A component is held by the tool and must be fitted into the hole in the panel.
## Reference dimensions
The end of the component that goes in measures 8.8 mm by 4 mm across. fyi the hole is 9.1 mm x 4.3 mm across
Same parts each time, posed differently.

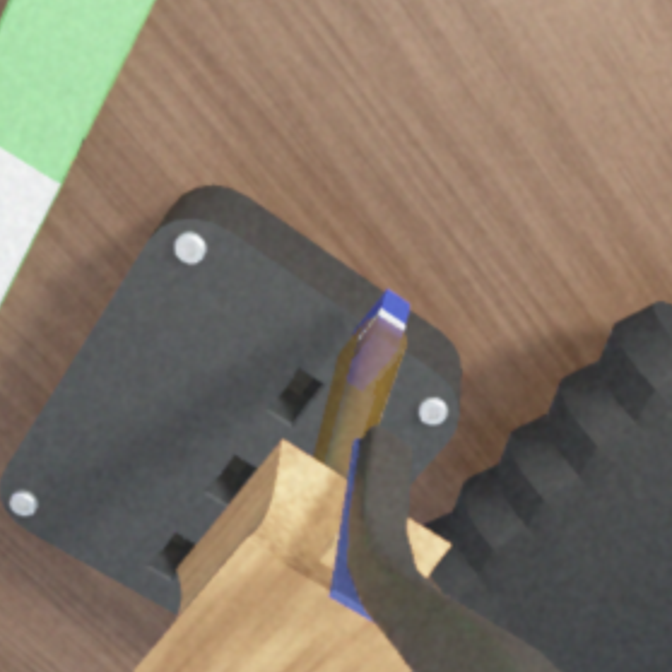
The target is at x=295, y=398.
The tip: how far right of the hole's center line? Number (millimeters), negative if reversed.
9.6

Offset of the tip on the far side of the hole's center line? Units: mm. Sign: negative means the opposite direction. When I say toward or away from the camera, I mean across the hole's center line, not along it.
-20.0

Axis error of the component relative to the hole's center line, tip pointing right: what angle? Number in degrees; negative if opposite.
3

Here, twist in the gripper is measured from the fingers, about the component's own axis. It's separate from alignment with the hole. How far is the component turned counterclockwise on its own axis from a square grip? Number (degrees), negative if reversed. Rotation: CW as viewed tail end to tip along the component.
0

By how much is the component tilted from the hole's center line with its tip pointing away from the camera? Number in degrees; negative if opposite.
-6
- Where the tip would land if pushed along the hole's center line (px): x=385, y=300
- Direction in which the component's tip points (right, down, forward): [0.12, -0.63, 0.77]

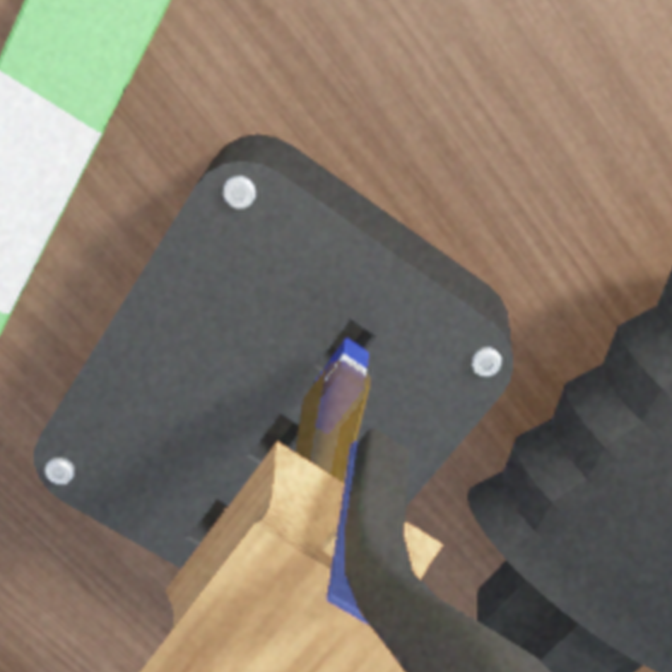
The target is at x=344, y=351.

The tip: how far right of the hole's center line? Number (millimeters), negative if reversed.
0.0

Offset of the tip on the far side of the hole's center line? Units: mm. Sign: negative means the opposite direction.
0.0

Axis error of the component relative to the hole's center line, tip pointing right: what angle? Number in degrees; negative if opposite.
0

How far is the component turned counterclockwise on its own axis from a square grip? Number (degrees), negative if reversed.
0

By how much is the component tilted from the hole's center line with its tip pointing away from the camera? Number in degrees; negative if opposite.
0
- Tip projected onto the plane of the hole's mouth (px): x=344, y=351
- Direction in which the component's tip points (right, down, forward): [0.02, -0.53, 0.85]

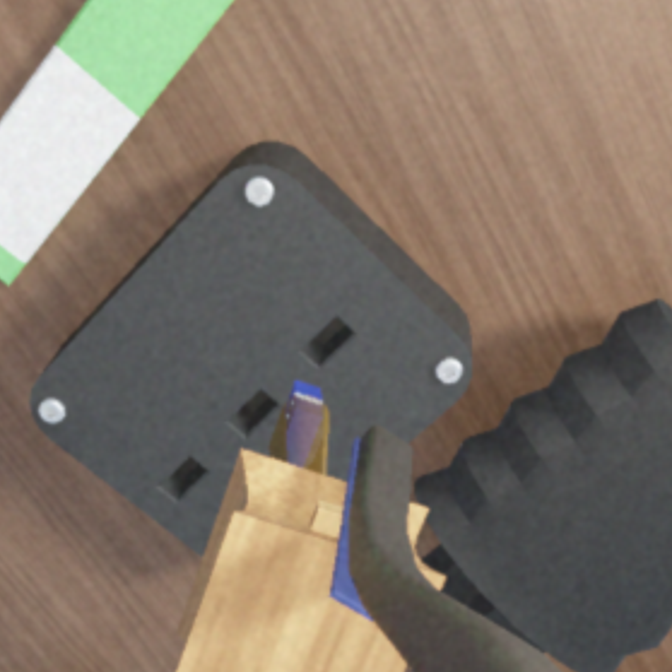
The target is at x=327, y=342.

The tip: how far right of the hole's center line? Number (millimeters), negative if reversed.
-2.0

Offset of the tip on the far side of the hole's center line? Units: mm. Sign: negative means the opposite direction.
-1.1

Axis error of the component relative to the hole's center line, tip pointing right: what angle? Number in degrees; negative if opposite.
-5

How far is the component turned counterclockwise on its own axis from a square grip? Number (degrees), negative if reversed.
14

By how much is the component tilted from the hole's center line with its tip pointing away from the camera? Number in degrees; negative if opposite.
9
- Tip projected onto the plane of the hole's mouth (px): x=317, y=334
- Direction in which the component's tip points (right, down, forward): [-0.10, -0.42, 0.90]

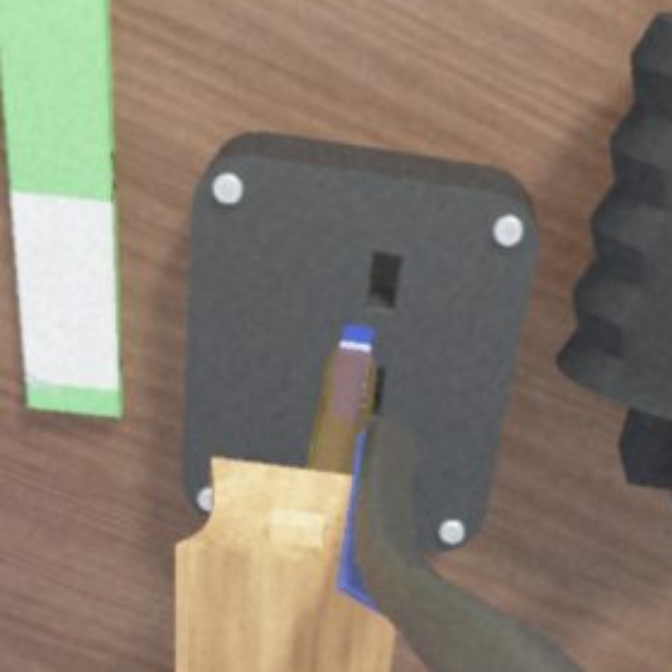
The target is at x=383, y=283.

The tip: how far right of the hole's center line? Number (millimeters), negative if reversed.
-2.2

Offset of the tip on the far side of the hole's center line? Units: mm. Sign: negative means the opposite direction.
3.5

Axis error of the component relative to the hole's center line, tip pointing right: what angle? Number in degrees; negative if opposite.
2

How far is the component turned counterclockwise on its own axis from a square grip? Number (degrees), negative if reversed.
29

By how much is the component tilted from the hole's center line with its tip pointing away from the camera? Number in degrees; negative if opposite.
-2
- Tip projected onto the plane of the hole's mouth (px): x=366, y=300
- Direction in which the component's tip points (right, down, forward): [0.06, -0.55, 0.84]

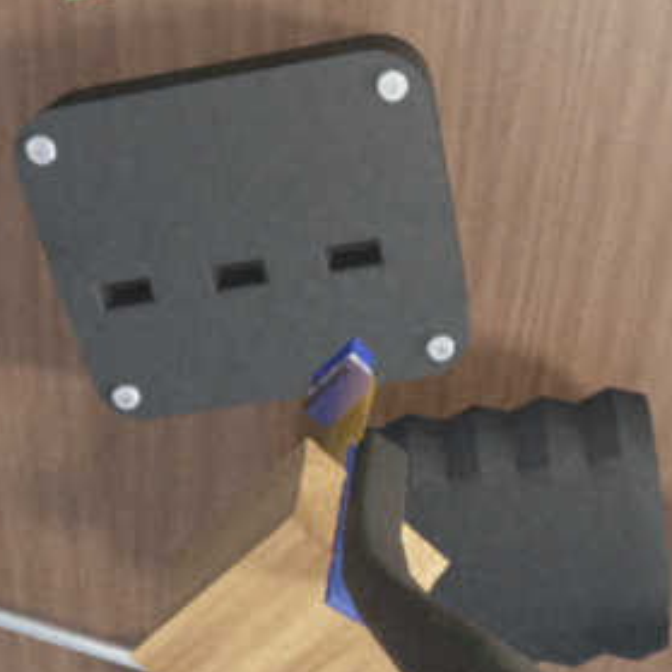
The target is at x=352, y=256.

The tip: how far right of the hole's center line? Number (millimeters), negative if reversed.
2.0

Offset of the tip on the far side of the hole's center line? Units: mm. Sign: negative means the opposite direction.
6.4

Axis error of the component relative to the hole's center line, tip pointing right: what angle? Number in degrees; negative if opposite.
0

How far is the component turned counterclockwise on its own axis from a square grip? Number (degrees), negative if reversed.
-10

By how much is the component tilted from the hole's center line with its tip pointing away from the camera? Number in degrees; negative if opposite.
0
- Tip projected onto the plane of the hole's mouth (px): x=356, y=294
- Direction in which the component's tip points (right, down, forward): [0.02, -0.53, 0.85]

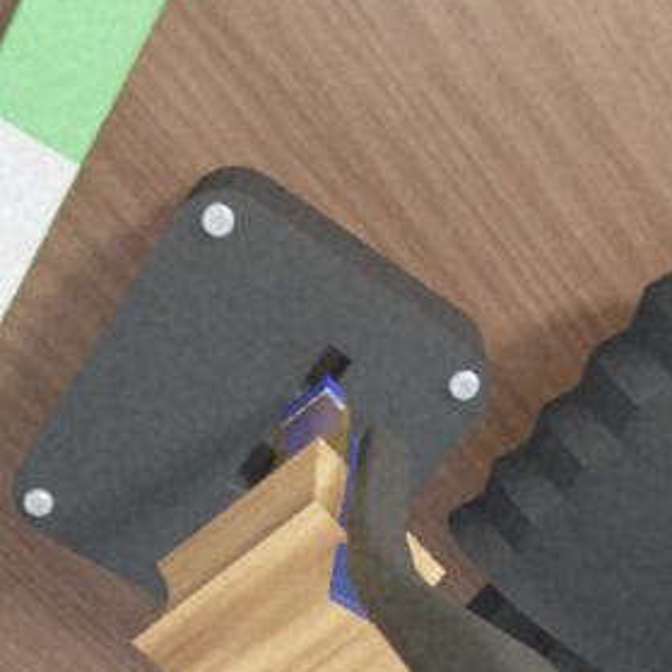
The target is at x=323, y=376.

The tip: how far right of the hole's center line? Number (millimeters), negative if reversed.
-0.8

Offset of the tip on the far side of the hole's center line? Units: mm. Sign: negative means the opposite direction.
2.0

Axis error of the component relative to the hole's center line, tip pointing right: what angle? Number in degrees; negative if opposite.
-2

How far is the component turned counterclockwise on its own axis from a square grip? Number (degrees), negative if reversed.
-16

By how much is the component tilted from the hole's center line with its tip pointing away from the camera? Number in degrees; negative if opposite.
4
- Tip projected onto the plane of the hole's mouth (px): x=316, y=387
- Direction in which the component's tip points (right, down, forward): [-0.06, -0.43, 0.90]

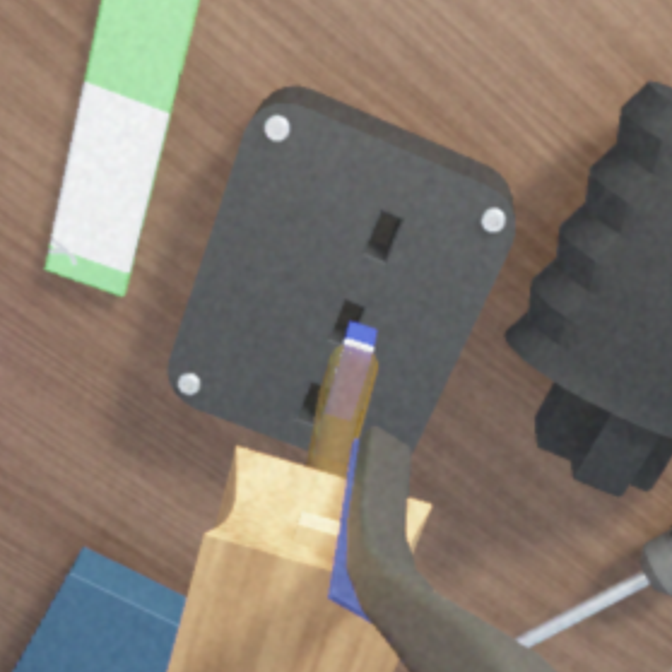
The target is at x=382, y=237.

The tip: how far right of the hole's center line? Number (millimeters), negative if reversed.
-1.2

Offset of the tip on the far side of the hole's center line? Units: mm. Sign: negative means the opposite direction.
-3.4

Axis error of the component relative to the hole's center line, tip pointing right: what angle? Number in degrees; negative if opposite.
1

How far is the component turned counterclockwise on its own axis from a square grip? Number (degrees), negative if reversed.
18

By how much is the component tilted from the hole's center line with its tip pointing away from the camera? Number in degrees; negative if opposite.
-2
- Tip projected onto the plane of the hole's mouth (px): x=379, y=219
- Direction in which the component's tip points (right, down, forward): [0.05, -0.55, 0.83]

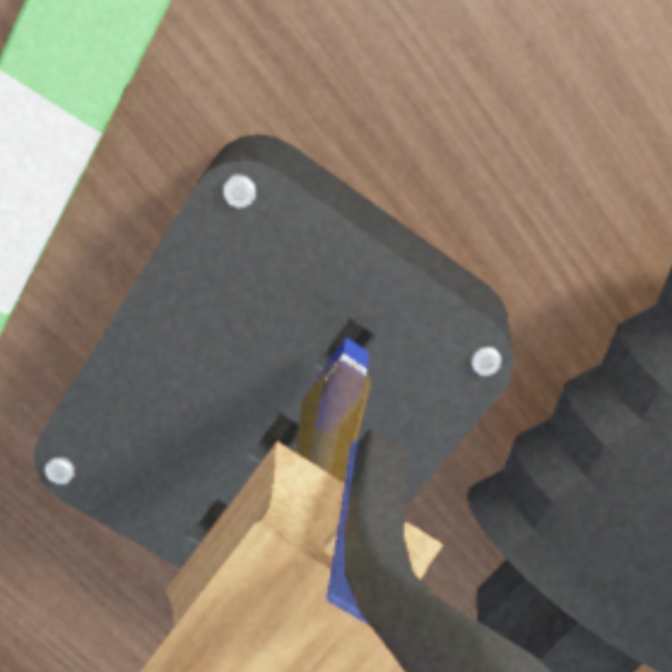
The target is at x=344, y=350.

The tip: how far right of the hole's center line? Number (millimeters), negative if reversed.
0.0

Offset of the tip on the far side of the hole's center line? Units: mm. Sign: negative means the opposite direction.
0.0

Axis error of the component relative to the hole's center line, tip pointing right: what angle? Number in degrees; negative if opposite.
0

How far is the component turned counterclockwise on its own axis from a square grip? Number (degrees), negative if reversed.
0

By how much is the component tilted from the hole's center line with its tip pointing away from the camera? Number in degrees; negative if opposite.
0
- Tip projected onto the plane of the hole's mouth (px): x=344, y=350
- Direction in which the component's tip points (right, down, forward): [0.02, -0.53, 0.85]
